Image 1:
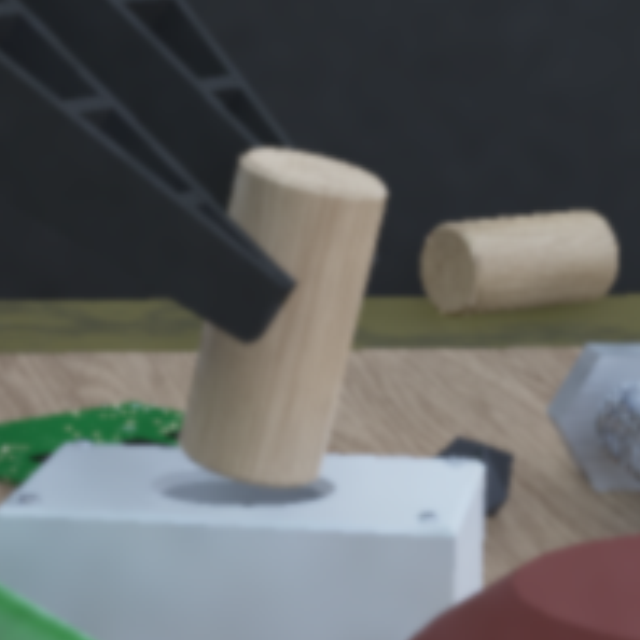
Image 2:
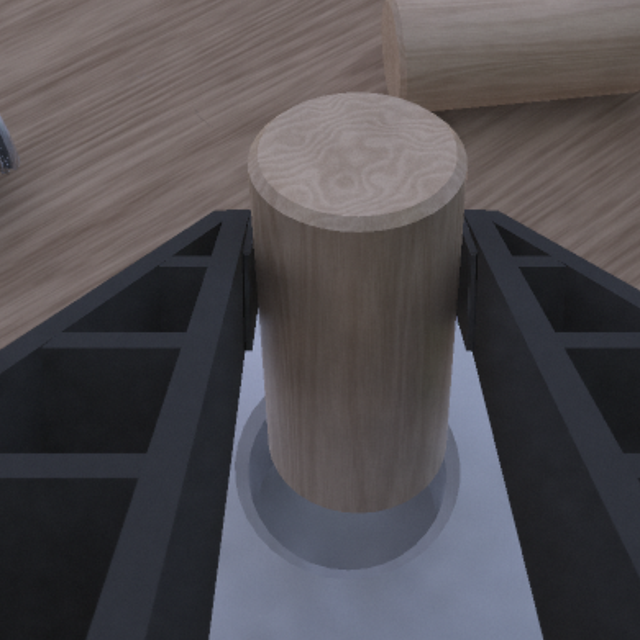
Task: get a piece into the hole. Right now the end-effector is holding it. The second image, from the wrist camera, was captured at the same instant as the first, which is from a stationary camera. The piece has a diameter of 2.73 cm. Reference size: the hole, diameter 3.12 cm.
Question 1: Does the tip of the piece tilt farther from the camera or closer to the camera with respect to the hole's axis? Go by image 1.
farther
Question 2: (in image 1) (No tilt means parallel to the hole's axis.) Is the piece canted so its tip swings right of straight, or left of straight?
Left
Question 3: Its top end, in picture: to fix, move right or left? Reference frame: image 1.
left
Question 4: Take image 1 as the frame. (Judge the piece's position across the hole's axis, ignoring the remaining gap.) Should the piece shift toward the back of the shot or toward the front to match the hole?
Toward the back
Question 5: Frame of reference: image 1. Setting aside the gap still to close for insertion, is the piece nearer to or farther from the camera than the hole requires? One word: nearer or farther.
nearer
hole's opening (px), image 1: (243, 486)
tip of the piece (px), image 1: (247, 463)
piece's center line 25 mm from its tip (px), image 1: (276, 337)
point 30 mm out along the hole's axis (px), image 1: (244, 328)
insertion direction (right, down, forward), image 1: [-0.02, 0.96, 0.27]
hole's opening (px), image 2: (347, 463)
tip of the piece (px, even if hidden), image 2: (357, 440)
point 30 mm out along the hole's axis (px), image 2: (351, 371)
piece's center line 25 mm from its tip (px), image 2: (357, 328)
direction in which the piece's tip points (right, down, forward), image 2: [0.02, 0.81, 0.59]
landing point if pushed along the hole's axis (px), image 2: (356, 453)
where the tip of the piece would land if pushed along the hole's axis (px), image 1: (247, 488)
